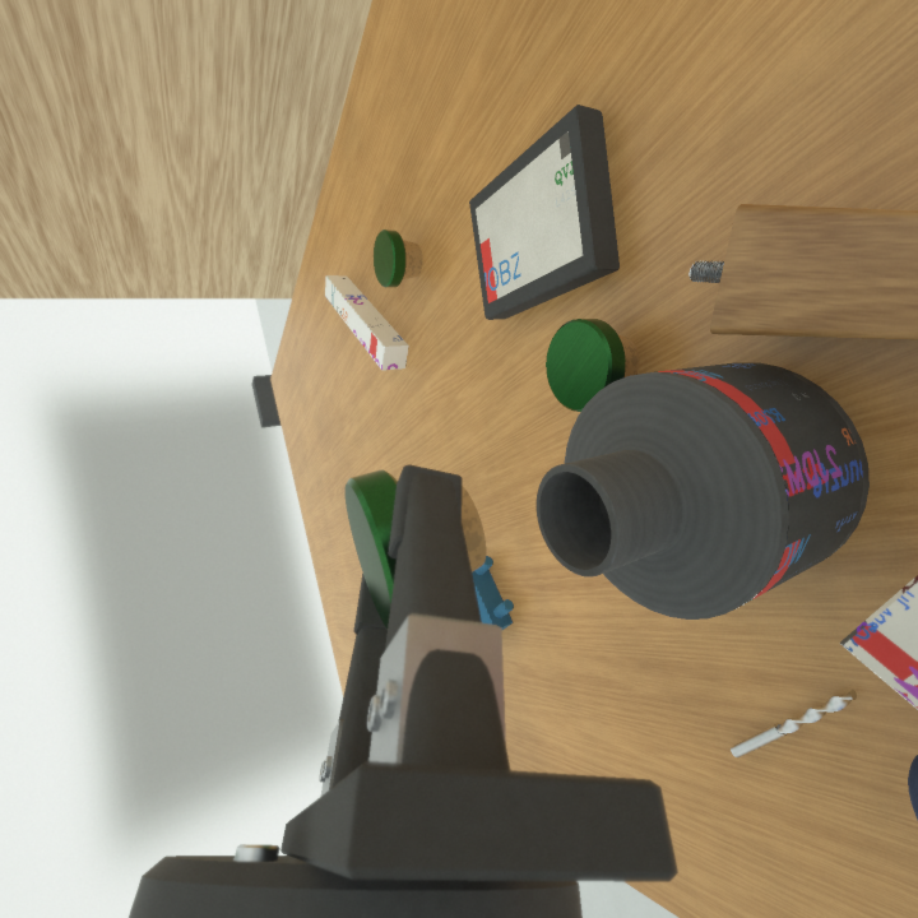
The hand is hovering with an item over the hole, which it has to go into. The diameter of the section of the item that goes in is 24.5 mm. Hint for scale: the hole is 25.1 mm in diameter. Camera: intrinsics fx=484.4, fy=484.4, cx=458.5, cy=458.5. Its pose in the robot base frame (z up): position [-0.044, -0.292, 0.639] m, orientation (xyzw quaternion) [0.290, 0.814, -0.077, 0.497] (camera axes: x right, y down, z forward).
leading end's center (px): [464, 523]
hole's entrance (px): [572, 520]
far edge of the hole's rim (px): [543, 528]
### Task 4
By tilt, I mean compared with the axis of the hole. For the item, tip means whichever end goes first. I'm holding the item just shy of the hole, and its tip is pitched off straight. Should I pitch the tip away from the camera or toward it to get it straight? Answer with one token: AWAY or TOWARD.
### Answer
AWAY
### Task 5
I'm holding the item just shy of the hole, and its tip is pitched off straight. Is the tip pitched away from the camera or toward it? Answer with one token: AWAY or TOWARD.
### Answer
TOWARD
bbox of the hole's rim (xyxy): [540, 472, 611, 569]
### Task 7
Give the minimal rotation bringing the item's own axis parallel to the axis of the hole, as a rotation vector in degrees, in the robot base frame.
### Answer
[0, -10, 0]
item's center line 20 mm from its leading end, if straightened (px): [384, 545]
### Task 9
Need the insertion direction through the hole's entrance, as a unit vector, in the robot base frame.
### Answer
[0.00, 0.00, -1.00]
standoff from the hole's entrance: 28.0 mm
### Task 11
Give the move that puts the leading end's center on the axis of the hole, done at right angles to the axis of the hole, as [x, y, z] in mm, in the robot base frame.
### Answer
[-1.2, 7.1, 0.0]
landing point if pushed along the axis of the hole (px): [556, 498]
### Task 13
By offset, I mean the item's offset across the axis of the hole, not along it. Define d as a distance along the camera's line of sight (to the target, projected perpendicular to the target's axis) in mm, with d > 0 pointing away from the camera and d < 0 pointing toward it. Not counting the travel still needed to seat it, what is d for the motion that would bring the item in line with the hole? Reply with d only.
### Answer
-3.3
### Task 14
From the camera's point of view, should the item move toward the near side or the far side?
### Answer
Toward the near side.
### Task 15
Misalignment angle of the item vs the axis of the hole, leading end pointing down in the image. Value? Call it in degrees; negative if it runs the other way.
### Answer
-3
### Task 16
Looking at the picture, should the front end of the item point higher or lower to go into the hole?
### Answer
lower
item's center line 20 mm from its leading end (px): [382, 551]
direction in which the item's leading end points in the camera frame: [0.90, -0.25, 0.36]
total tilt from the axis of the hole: 10°
